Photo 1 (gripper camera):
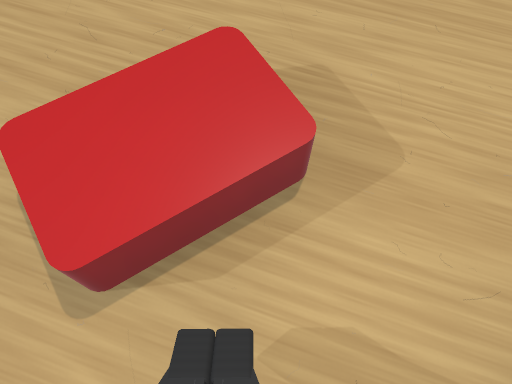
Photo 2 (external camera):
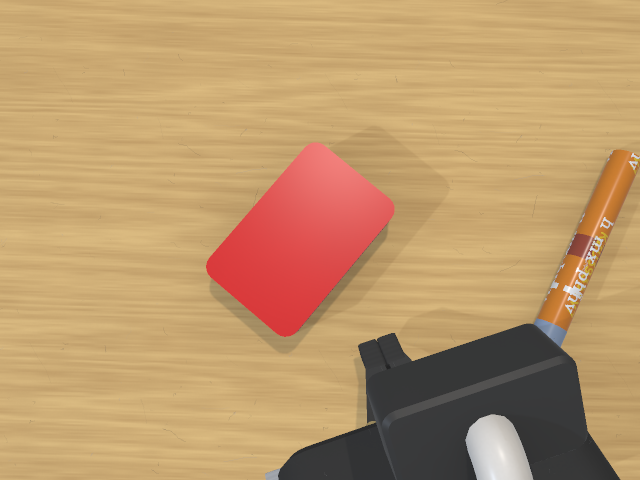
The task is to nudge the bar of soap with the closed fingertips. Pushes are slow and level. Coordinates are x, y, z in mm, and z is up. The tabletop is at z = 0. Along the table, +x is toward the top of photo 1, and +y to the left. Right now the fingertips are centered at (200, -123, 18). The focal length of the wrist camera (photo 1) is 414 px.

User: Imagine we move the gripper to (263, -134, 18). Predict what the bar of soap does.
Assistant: It slides, and turns counterclockwise by about 25° (seen from above).
